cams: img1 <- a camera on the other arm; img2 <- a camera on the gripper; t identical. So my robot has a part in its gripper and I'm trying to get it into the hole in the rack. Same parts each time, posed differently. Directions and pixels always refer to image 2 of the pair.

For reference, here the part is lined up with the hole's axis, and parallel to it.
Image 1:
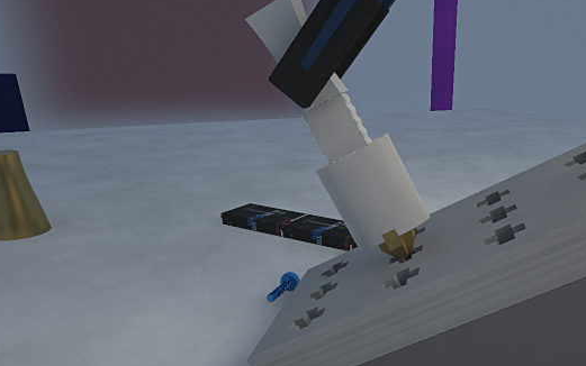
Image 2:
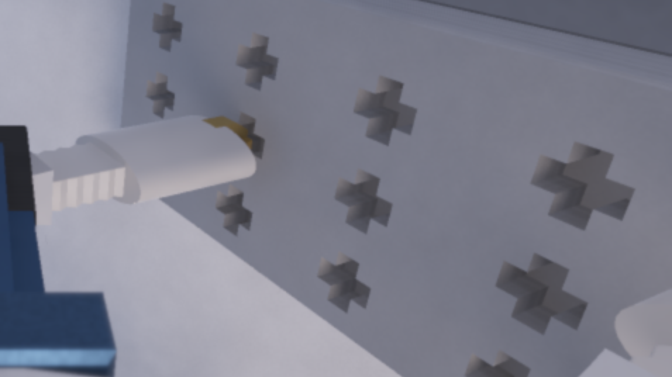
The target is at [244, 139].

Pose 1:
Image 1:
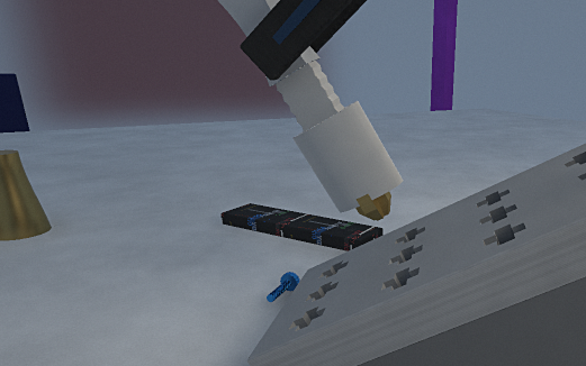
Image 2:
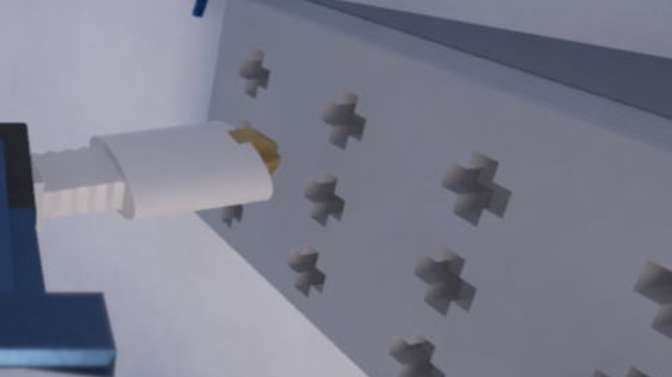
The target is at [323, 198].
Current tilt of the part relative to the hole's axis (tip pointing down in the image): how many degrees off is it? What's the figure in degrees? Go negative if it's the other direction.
-2
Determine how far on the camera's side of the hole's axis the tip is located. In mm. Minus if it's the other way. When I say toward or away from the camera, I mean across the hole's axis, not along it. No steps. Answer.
2
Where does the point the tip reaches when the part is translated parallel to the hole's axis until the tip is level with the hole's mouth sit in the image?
[323, 149]

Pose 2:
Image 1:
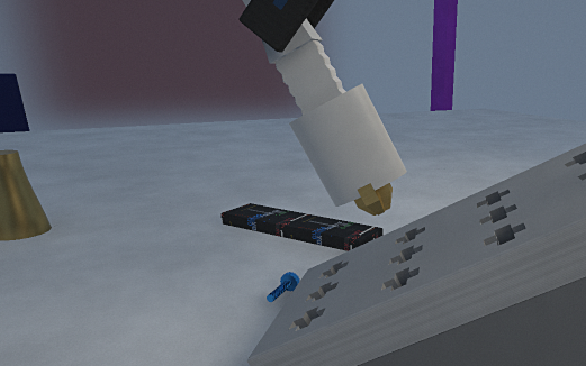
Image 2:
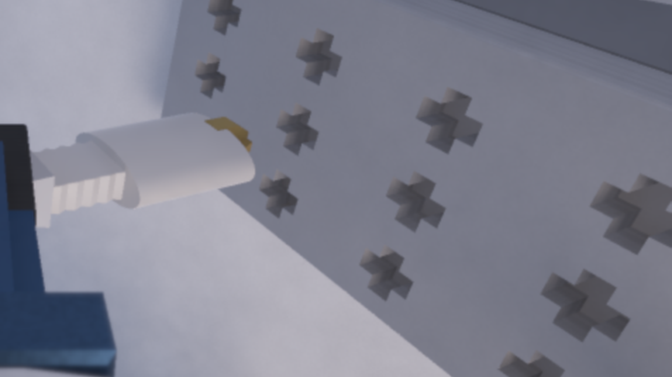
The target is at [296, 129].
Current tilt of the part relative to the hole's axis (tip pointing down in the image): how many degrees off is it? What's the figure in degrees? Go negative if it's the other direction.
0
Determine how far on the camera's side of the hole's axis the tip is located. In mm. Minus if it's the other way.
0
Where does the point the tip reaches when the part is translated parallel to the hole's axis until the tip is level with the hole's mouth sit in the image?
[296, 129]

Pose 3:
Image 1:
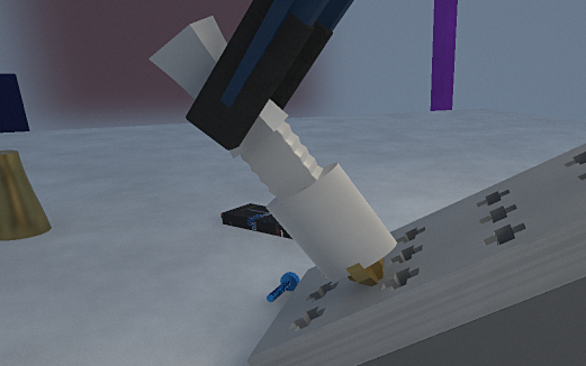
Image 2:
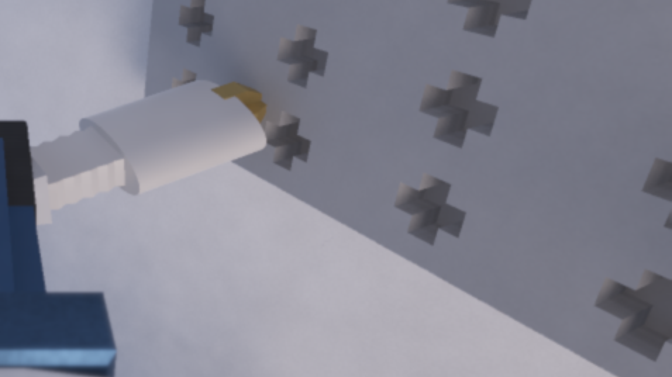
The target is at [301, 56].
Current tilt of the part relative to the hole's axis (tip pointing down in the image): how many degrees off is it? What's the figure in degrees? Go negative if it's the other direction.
-7
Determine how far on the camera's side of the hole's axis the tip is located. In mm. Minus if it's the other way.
-15
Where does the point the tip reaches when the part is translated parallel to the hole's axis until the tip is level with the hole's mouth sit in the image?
[260, 102]

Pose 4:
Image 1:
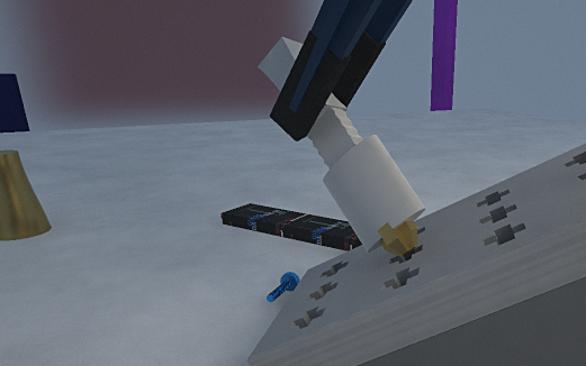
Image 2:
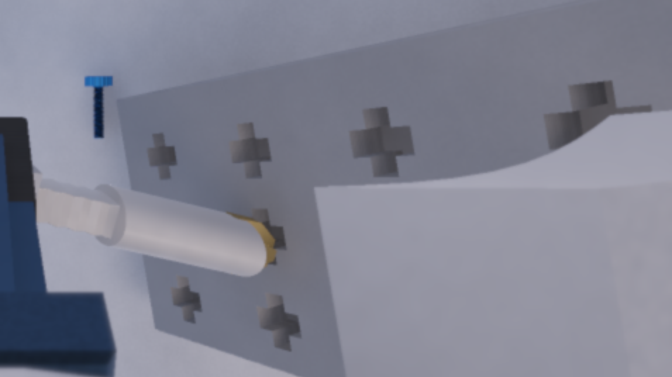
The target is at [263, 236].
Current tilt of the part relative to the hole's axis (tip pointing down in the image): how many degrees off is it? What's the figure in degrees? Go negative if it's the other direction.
25
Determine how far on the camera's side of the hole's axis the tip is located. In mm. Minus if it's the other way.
2
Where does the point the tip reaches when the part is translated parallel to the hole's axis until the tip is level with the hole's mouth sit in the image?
[273, 250]

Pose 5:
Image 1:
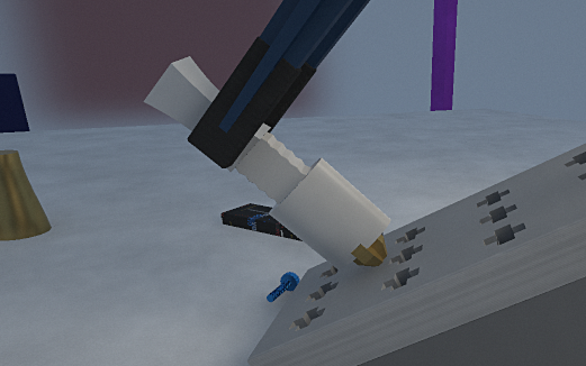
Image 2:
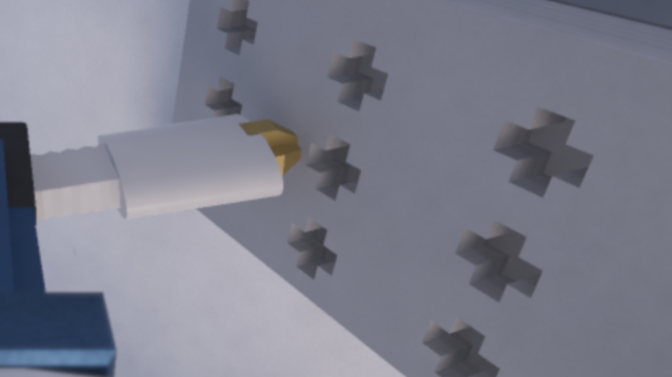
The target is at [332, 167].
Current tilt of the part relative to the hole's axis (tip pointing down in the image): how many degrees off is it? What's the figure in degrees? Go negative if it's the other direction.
3
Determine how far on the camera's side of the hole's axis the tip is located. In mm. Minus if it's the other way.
-7
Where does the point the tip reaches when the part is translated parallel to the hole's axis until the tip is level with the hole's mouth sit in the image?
[300, 145]
